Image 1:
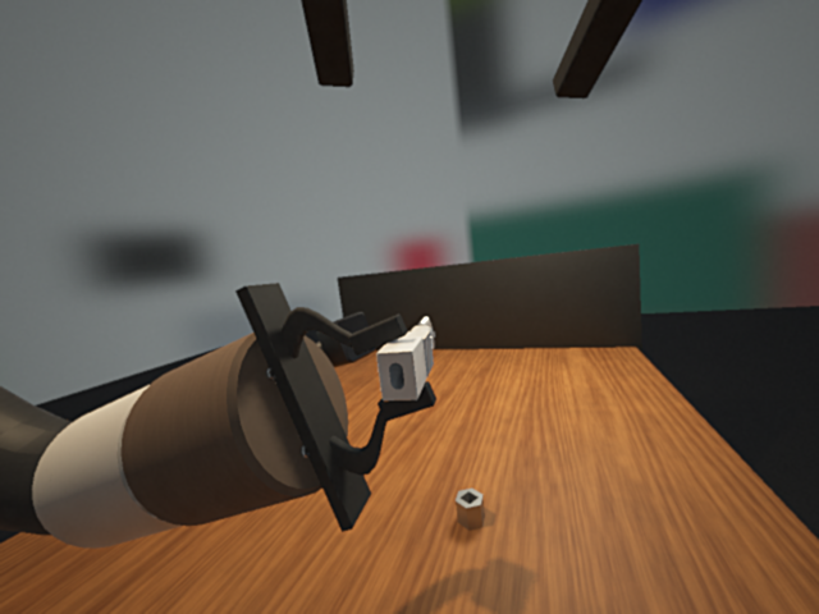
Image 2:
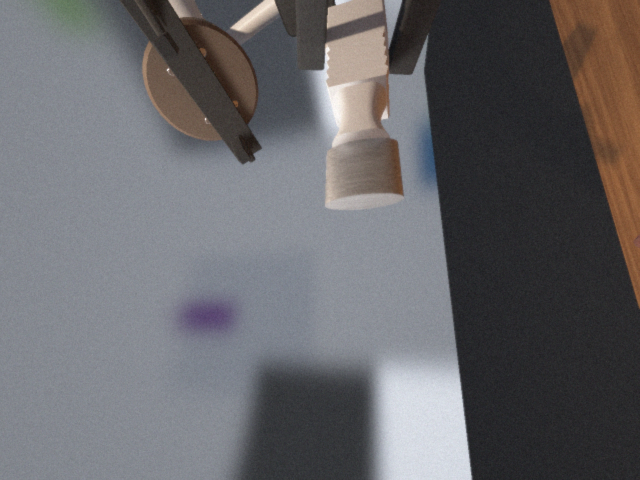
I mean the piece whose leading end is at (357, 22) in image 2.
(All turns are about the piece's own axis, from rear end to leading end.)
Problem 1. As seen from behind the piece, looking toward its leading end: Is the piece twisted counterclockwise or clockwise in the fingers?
counterclockwise
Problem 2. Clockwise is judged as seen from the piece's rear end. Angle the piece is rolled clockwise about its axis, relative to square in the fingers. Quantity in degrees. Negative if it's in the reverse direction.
-18
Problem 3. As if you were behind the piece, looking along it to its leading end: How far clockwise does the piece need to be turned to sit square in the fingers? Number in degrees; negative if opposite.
18
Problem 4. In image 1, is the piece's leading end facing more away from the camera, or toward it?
toward
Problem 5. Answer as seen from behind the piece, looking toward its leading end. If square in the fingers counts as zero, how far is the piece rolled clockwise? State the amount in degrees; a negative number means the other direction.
-18
